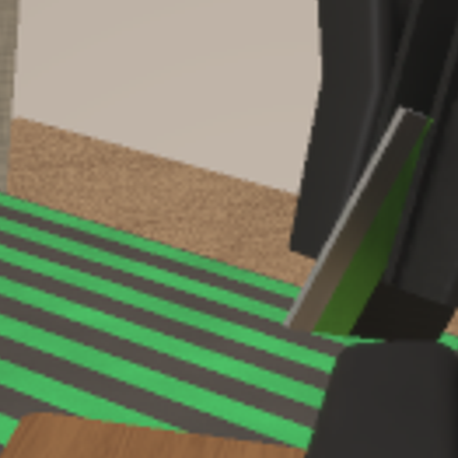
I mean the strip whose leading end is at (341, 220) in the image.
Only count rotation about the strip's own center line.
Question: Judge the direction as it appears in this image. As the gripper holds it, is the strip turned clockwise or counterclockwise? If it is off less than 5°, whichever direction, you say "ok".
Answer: Clockwise
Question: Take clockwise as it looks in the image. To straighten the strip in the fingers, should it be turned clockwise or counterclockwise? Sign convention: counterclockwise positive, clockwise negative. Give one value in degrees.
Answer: 16.3
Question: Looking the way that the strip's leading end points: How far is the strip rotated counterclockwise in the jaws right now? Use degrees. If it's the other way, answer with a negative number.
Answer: 16.3
